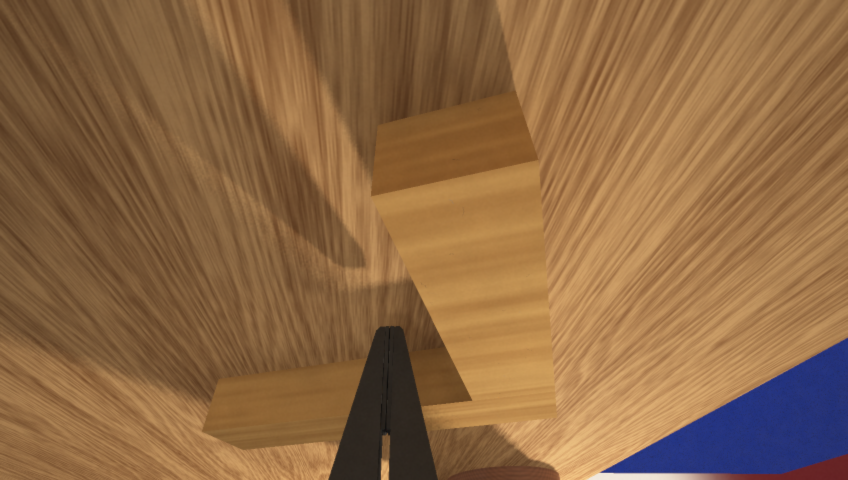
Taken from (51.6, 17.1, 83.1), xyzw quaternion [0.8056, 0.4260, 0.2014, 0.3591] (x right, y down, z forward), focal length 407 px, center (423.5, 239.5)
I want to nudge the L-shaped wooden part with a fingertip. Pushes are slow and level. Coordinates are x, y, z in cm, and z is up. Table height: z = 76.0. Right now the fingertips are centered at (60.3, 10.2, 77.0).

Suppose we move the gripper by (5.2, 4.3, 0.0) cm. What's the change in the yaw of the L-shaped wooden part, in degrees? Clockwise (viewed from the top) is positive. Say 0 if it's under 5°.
24

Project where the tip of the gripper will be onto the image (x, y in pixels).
(585, 354)

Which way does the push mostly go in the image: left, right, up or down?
right

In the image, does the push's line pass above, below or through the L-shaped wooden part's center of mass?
Above it
